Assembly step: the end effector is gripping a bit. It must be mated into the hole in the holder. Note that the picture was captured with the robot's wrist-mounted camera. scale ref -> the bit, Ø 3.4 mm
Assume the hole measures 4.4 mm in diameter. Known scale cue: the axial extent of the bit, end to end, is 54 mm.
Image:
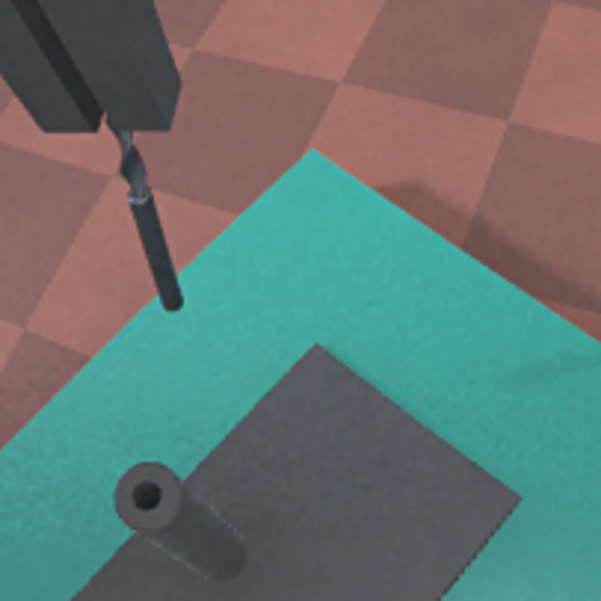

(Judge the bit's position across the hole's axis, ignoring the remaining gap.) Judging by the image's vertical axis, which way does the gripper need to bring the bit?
Down
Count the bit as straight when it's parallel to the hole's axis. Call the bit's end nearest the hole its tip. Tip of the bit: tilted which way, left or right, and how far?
4° to the left
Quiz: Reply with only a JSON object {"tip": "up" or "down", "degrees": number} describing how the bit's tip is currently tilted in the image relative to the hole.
{"tip": "down", "degrees": 10}
